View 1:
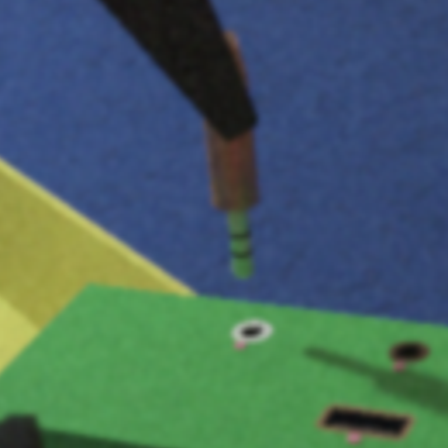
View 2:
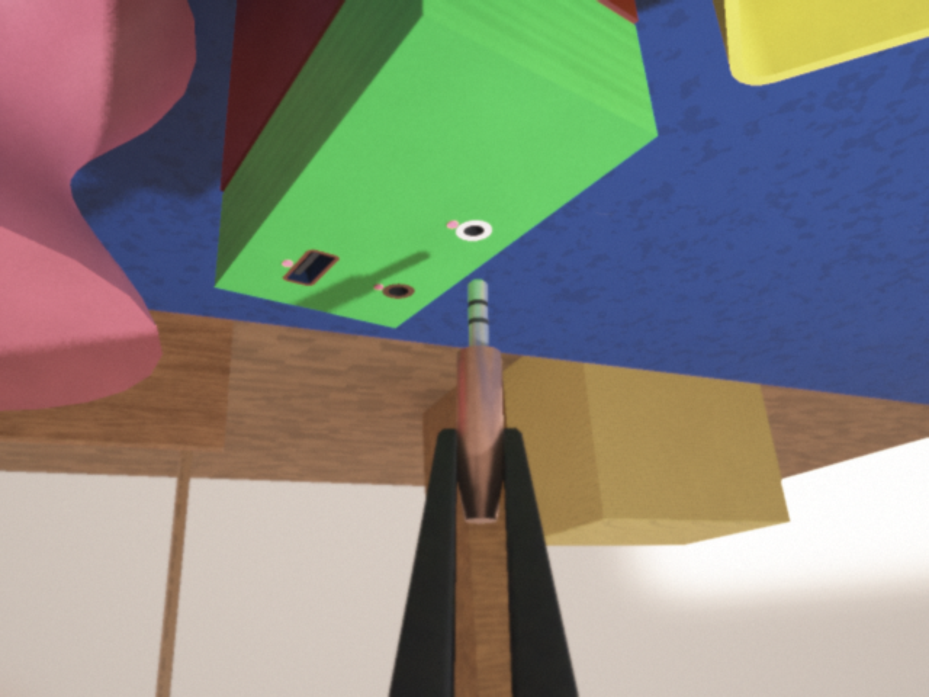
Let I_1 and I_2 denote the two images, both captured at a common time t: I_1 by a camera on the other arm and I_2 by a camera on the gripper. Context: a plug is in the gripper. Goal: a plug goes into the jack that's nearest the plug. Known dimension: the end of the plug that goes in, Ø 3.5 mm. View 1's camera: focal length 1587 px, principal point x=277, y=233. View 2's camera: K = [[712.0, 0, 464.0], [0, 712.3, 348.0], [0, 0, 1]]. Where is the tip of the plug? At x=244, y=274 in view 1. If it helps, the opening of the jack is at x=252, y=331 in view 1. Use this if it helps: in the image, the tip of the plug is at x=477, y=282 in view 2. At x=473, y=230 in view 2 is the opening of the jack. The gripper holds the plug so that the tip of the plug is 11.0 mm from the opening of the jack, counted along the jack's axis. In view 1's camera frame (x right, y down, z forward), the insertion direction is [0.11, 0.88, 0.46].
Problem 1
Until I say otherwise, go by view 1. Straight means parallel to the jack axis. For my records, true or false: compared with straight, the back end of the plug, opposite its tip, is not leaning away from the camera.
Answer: True
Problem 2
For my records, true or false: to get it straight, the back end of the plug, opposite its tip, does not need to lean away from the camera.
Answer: False
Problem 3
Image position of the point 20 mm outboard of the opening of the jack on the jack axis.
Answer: x=238, y=226
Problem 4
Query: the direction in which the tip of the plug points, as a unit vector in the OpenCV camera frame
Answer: [0.08, 0.86, 0.50]
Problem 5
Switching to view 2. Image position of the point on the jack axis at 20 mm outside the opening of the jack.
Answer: x=481, y=327
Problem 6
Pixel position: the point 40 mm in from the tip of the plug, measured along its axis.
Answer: x=480, y=504
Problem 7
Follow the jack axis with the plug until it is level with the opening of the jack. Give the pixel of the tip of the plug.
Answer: x=473, y=230
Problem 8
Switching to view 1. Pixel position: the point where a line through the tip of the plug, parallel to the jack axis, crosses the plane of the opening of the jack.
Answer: x=252, y=331
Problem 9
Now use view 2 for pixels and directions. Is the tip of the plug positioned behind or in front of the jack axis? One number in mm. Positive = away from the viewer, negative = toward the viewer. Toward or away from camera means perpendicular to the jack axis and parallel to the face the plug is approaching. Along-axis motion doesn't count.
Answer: 0.0
